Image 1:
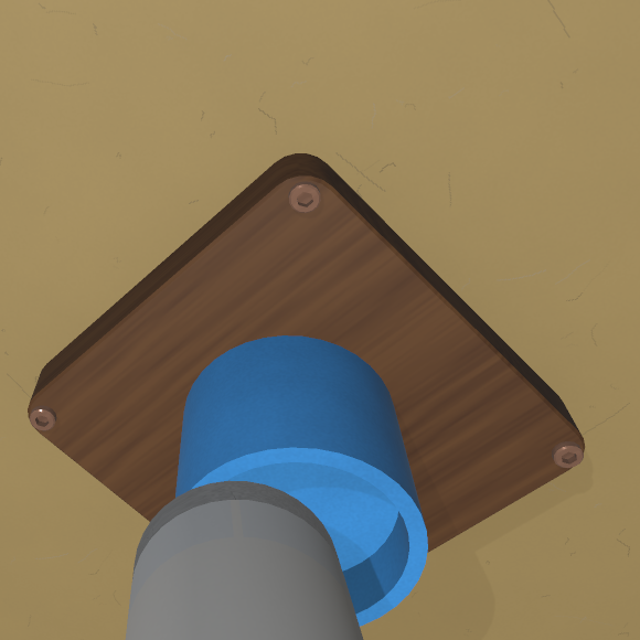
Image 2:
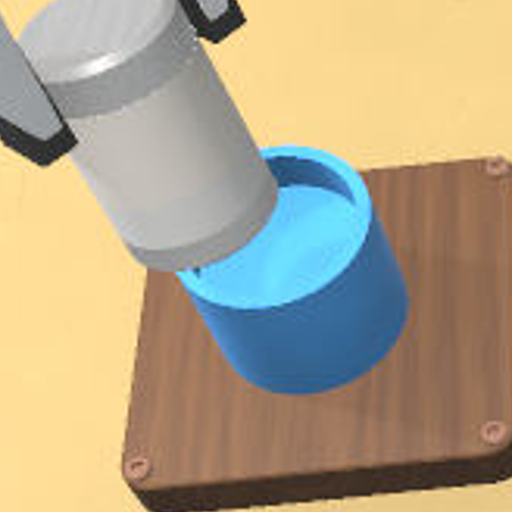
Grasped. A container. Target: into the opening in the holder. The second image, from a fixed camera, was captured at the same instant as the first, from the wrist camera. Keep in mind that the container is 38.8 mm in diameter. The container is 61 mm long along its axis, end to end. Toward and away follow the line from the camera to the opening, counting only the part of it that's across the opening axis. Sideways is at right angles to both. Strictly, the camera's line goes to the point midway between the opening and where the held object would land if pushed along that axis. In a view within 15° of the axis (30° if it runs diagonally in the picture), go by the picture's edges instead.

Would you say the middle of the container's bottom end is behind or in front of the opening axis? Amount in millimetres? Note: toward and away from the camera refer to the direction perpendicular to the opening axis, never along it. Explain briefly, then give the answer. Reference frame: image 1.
Image 1: leading end at [235, 569], opening at [297, 547]
Image 2: leading end at [207, 222], opening at [269, 224]
Let g be the gap along the axis, d the offset away from image 1's camera, and s the offset to the right in image 1
s ≈ -12.2 mm
In image 1 it looks 3.7 mm out along the axis: 0.71 g + 0.7 d + 0.03 s = 3.7
In image 2 it looks 6.7 mm out along the axis: 0.66 g - 0.68 d + 0.31 s = 6.7
Solving: g = 10.7 mm, d = -5.0 mm
Answer: in front, 5.0 mm
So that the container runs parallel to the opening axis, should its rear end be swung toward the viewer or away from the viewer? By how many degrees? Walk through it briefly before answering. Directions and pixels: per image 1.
If it were straight, the container would be seen about 47° from end-on
It's seen about 32° from end-on
Its rear end leans 47 - 32 = 15° toward the viewer, so its leading end points away from the viewer
Answer: away, 15 degrees
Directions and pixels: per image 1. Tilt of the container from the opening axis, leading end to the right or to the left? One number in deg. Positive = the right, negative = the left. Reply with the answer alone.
-4
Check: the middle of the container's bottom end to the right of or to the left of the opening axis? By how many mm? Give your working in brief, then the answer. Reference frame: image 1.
Leading end at [235, 569], opening at [297, 547]
Gap along the axis ≈ 10.6 mm
Pushed straight in, it lands at [235, 528]
Its miss has a component of 60.8 px to the left
Scale that way ≈ 4.98 px/mm
Offset = 60.8 / 4.98 = 12.2 mm
Answer: left, 12.2 mm
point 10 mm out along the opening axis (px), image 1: [300, 586]
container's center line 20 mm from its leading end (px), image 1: [241, 637]
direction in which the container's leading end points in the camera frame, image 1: [0.07, -0.20, 0.98]
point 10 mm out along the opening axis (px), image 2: [257, 200]
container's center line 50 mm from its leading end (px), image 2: [112, 60]
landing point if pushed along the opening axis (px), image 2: [221, 248]
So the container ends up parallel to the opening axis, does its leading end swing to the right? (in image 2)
no
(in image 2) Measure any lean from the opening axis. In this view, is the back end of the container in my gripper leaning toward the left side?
Yes
